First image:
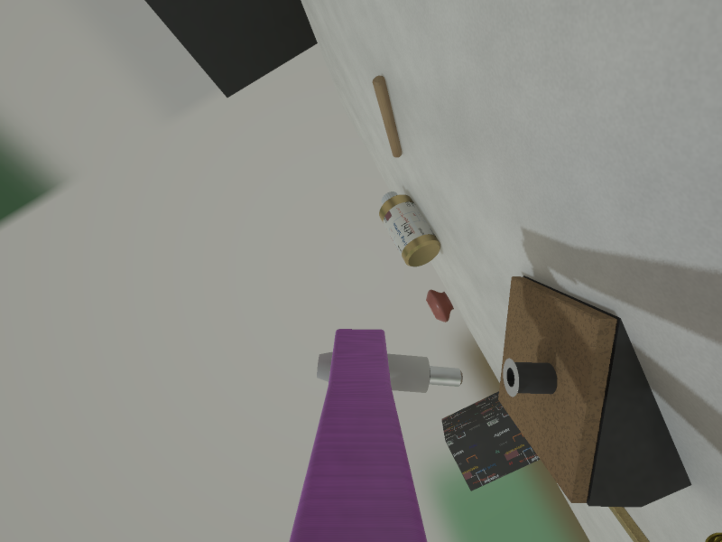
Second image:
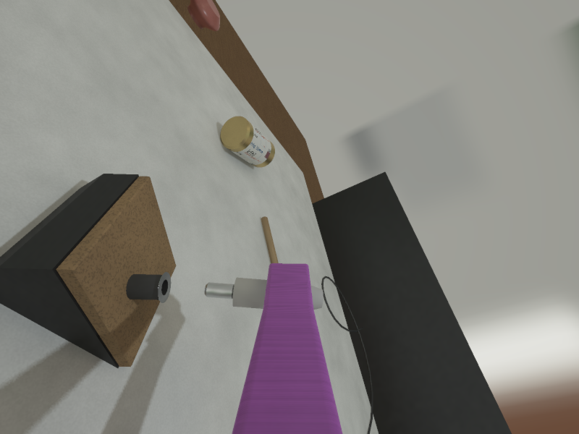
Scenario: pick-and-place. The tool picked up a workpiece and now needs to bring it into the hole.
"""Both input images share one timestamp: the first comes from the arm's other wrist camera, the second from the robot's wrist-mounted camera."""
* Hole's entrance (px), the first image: x=510, y=377
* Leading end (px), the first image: x=460, y=377
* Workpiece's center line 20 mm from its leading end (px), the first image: x=396, y=372
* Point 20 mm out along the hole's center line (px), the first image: x=446, y=375
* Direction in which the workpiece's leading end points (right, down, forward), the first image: [1.00, 0.09, 0.03]
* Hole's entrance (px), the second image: x=164, y=287
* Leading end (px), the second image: x=205, y=289
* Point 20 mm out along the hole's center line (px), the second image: x=217, y=288
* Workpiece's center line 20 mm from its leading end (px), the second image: x=258, y=293
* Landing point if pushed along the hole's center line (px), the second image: x=164, y=288
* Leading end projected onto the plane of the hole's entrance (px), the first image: x=511, y=378
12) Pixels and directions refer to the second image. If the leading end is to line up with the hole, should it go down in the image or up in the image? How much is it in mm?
0.4 mm up
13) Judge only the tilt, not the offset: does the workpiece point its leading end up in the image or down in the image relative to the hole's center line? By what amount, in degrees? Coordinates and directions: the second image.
3° up
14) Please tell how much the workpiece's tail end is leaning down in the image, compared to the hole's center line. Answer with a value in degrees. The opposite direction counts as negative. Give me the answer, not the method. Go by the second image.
3
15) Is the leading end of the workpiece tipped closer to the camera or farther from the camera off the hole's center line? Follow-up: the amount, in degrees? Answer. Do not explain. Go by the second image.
3° closer
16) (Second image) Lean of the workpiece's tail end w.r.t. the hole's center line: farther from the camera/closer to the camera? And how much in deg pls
3° farther
